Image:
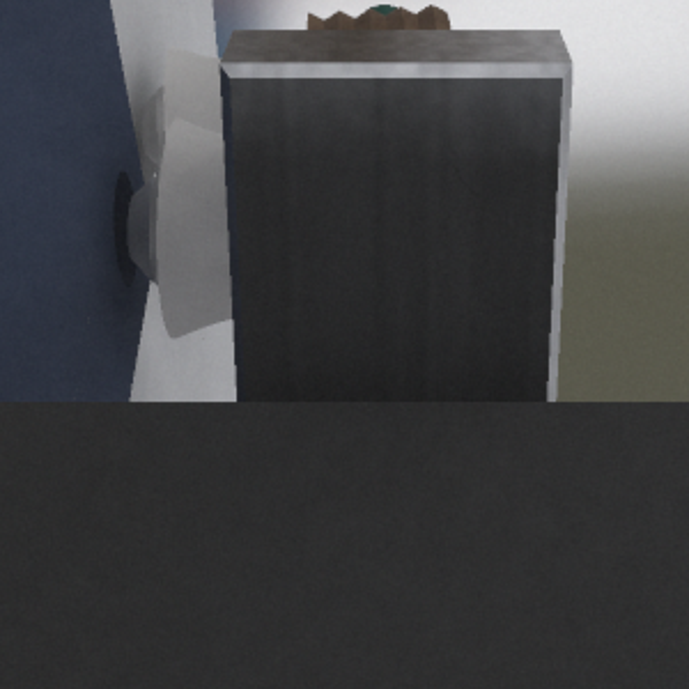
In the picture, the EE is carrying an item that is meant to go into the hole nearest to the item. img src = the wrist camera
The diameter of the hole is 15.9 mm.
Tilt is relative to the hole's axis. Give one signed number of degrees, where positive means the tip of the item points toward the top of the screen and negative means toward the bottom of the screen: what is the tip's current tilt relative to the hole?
4
